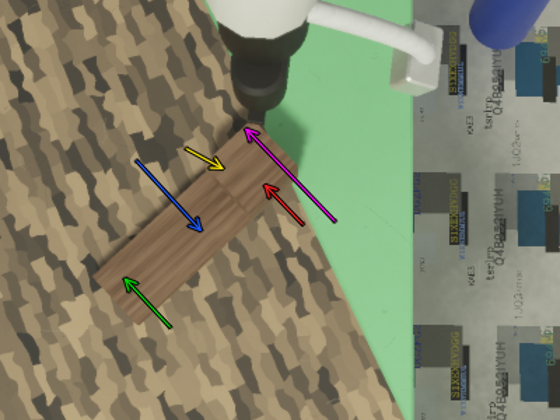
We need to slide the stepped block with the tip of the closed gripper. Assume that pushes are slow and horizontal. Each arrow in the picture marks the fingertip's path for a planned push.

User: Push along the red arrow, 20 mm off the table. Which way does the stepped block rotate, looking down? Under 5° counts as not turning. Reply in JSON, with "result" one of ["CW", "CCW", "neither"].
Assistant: {"result": "CCW"}
